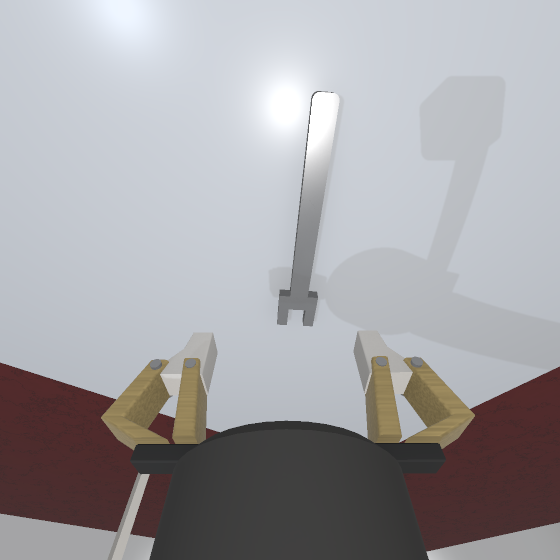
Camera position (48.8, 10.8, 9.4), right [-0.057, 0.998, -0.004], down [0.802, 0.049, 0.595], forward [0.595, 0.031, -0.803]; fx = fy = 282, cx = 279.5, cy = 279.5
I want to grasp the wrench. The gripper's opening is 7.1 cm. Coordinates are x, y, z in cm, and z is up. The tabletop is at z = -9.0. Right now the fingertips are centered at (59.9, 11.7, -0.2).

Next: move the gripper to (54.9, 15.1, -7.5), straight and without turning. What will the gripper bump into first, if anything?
Nothing

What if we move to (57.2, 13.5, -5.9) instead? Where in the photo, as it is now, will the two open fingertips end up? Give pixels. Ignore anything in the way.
(258, 244) and (373, 242)

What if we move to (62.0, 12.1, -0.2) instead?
(225, 369) and (354, 368)
